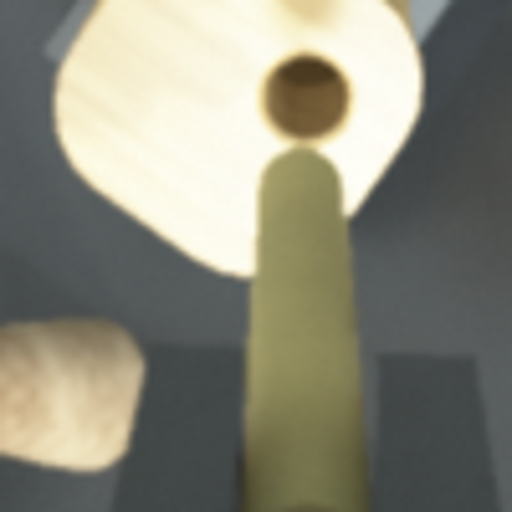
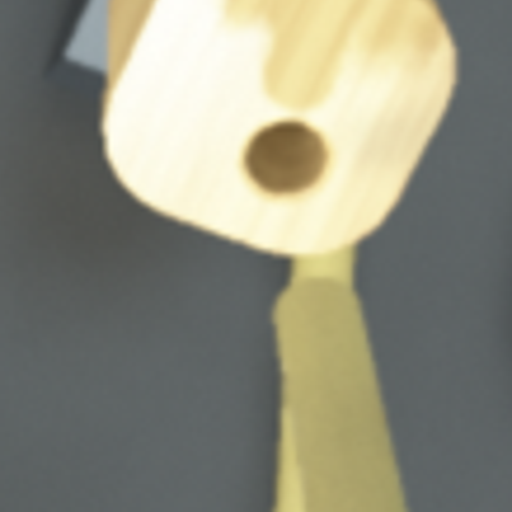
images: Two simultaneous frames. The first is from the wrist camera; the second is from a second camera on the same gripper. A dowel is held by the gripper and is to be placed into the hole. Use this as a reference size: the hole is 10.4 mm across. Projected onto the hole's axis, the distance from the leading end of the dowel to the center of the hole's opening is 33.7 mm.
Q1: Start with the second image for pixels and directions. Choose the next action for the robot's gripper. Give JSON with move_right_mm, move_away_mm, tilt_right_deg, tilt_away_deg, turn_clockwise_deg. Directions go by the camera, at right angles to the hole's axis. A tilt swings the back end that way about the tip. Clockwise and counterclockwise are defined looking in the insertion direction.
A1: {"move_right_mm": -0.4, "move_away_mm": 0.0, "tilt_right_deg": 0, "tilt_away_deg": -1, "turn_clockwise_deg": 0}
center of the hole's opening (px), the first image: (306, 99)
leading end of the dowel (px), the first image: (300, 190)
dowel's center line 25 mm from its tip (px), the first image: (302, 281)
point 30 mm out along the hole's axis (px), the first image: (301, 181)
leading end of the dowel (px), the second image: (317, 312)
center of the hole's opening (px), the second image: (287, 161)
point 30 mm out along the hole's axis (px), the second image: (310, 294)
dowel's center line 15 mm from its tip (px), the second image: (333, 401)
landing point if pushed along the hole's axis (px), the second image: (289, 160)
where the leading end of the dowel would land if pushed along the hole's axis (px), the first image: (306, 96)
